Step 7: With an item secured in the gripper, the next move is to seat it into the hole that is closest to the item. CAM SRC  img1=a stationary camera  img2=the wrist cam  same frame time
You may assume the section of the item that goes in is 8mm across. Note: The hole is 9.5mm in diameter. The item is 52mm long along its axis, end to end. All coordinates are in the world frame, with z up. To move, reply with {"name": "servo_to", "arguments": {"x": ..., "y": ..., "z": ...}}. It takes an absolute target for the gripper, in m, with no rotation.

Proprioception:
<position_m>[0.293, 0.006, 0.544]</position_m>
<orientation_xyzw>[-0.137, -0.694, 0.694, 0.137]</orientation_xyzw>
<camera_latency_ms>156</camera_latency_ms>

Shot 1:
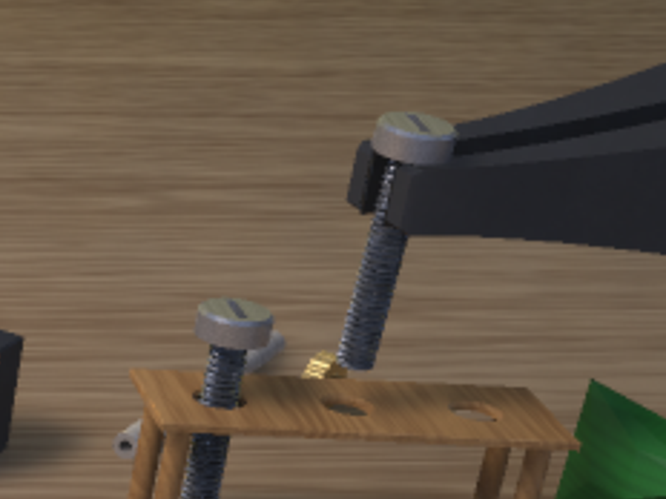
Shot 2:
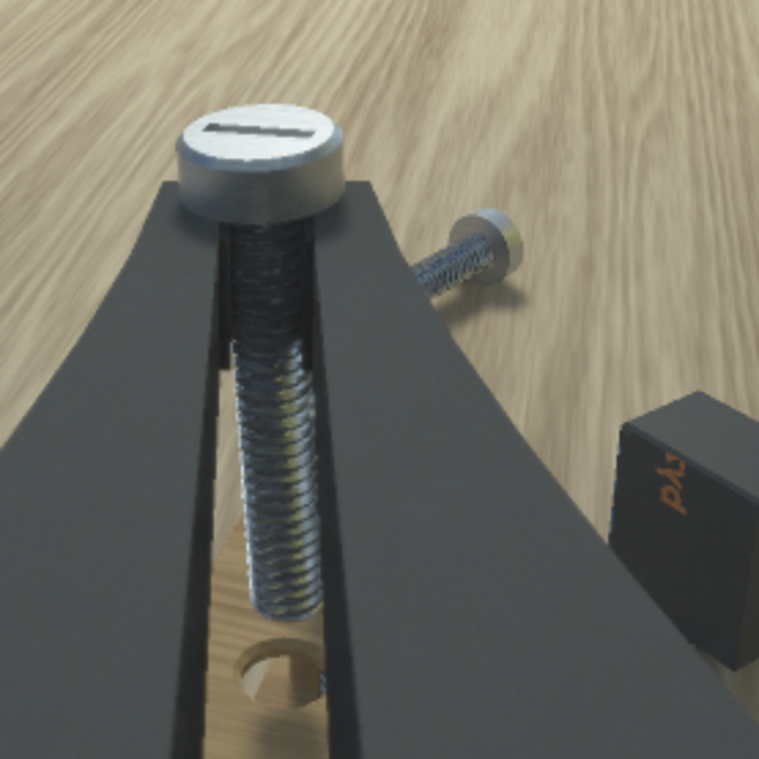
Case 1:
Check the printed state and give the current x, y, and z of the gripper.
[0.293, 0.006, 0.544]
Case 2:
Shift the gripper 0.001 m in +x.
{"name": "servo_to", "arguments": {"x": 0.294, "y": 0.006, "z": 0.544}}
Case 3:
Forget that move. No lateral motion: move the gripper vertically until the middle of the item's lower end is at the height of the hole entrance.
{"name": "servo_to", "arguments": {"x": 0.293, "y": 0.006, "z": 0.535}}
